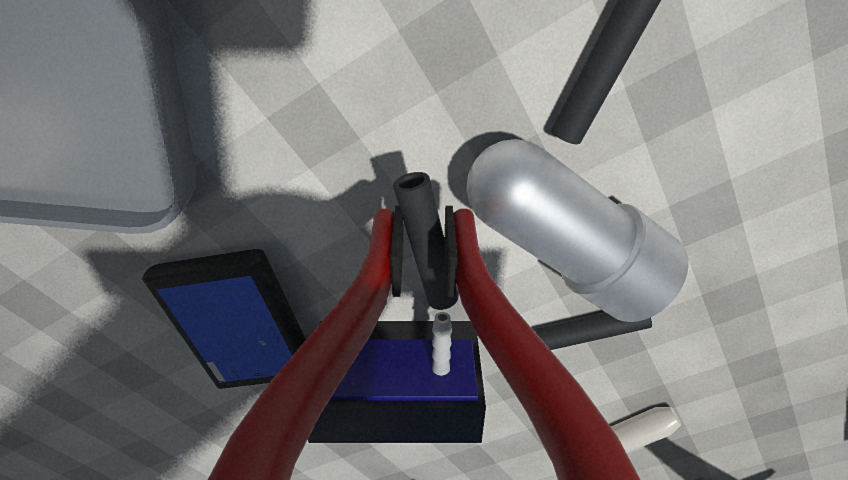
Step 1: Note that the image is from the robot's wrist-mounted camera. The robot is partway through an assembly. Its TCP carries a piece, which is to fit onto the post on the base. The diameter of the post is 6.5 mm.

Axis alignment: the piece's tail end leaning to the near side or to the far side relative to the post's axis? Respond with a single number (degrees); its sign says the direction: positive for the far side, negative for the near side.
-1
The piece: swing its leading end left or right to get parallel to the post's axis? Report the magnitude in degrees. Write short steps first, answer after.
Leading end at (443, 299)
30 mm back along its center line: (421, 218)
If it were straight, that would be at (445, 216)
The difference has a component of 24.5 px left
At about 3.75 px/mm, that's 24.5 / 3.75 = 6.5 mm
Its tail end leans asin(6.5 / 30) = 13° that way, so its leading end points right
Final answer: left, 13 degrees
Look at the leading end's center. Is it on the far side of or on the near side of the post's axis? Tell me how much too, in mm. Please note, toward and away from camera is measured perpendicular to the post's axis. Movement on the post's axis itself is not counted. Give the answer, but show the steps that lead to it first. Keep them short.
Leading end at (443, 299), post at (442, 317)
Gap along the axis ≈ 11.3 mm
Pushed straight on, it lands at (442, 325)
Its miss has a component of 8.2 px to the near side
Scale that way ≈ 2.26 px/mm
Offset = 8.2 / 2.26 = 3.6 mm
Final answer: near side, 3.6 mm
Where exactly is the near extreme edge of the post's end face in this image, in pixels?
(442, 323)
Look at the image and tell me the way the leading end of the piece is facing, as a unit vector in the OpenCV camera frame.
[0.22, 0.79, 0.58]
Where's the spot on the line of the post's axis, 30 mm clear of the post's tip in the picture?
(445, 242)
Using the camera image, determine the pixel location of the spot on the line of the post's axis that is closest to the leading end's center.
(443, 291)
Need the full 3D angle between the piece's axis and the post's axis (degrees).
13 degrees
